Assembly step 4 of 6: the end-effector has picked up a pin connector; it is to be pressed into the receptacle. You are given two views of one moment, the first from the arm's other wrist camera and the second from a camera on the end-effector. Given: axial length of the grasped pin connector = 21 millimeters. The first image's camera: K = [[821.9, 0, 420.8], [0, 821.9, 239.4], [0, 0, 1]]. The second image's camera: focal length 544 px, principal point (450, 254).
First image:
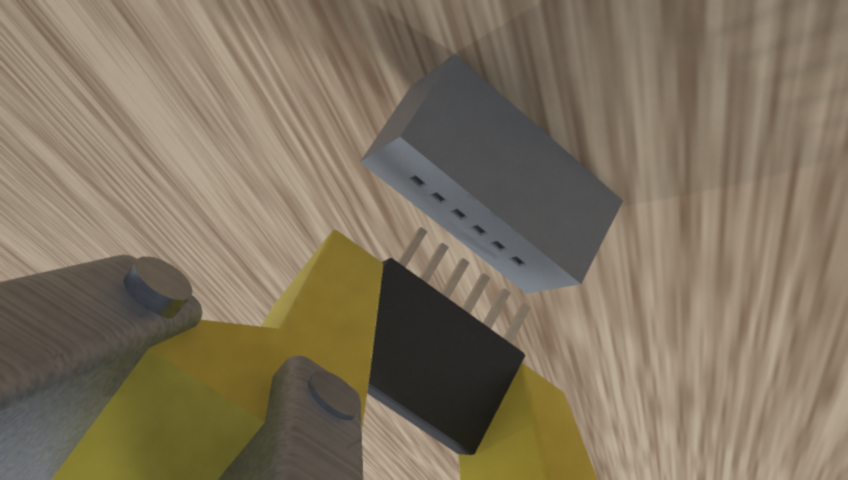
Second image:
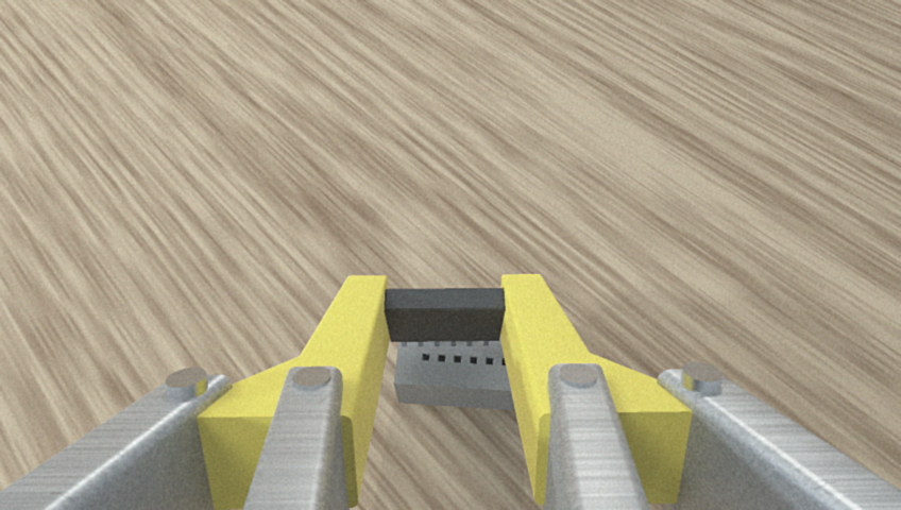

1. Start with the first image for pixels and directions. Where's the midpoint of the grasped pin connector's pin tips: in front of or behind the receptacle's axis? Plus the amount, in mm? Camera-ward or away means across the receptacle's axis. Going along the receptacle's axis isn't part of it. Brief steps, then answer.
The first image: leading end at (475, 268), receptacle at (468, 222)
The second image: leading end at (445, 344), receptacle at (465, 359)
Let g be the gap along the axis, d the offset away from the first image's camera, and s the offset to the right in the first image
s ≈ 3.7 mm
In the first image it looks 4.8 mm out along the axis: 0.91 g + 0.42 d - 0.01 s = 4.8
In the second image it looks 2.9 mm out along the axis: 0.36 g + 0.86 d - 0.35 s = 2.9
Solving: g = 3.8 mm, d = 3.3 mm
Final answer: behind, 3.3 mm
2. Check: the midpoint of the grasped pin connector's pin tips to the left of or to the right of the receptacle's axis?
right
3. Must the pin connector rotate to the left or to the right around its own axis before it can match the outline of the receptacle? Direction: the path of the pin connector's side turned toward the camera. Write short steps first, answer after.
Across its leading end, its midline runs from (419, 227) to (528, 307)
Matched to the receptacle, that would run from (421, 226) to (526, 308)
So it's rolled about 4° to the left
Final answer: right
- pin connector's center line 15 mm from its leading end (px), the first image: (420, 365)
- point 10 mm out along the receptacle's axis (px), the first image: (432, 284)
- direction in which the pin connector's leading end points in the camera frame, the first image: [0.48, -0.79, 0.37]
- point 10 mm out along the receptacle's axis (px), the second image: (467, 341)
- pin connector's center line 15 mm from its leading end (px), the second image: (444, 313)
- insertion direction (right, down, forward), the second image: [0.00, 0.53, 0.85]
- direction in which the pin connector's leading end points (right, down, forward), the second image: [0.00, 0.53, 0.85]
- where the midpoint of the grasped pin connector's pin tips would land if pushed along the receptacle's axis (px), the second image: (445, 350)
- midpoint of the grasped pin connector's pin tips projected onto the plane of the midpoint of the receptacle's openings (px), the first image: (488, 245)
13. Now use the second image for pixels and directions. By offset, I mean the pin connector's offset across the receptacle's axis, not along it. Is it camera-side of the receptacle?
No.
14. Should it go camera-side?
Yes.
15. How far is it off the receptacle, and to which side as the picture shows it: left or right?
4.6 mm to the left
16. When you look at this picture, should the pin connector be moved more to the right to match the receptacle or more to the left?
right
